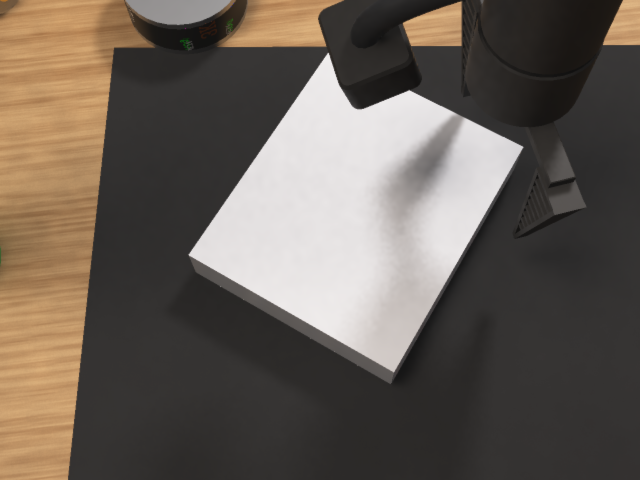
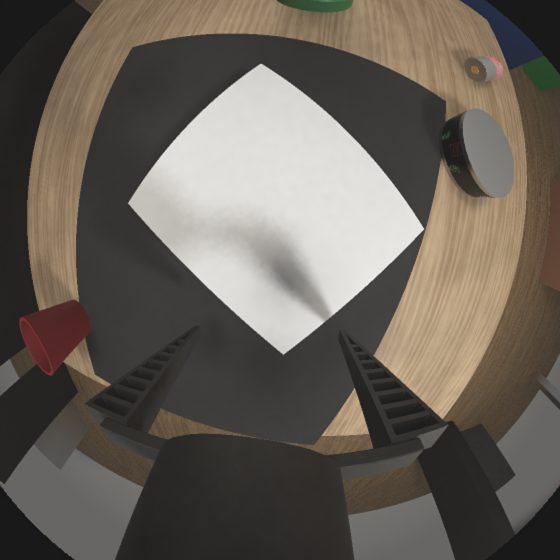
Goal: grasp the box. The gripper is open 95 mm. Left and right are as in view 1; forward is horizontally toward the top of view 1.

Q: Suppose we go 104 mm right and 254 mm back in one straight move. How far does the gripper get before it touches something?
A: About 164 mm
